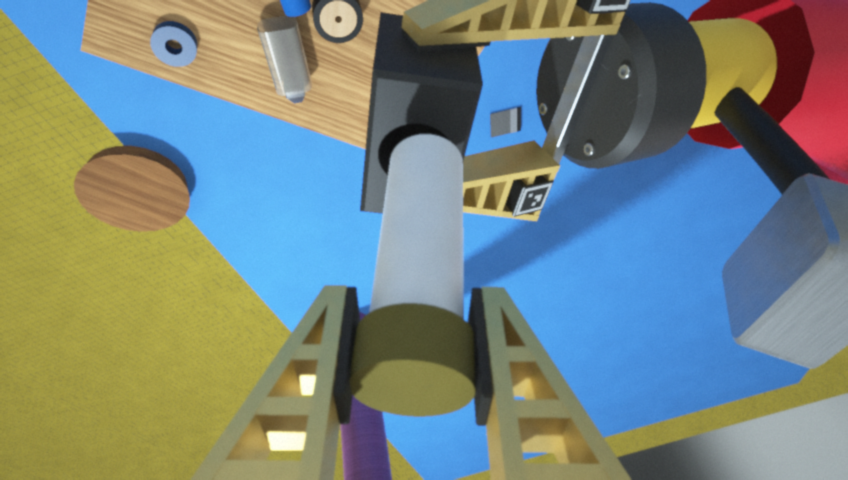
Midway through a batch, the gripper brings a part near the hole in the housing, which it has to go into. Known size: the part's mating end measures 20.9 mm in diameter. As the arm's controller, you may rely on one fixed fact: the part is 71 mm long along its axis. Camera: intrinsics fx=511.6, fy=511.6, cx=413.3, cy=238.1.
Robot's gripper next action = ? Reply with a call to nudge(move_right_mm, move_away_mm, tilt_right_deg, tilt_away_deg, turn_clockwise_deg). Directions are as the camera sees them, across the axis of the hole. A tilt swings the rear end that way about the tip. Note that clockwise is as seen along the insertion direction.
nudge(-3.4, 4.7, 3, -4, 0)
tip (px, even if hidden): [426, 161]
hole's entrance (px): [415, 156]
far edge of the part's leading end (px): [426, 185]
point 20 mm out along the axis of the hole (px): [414, 197]
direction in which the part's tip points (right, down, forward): [0.06, -0.74, 0.66]
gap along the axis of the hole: 9 mm
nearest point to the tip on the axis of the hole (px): [415, 174]
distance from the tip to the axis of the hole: 6 mm
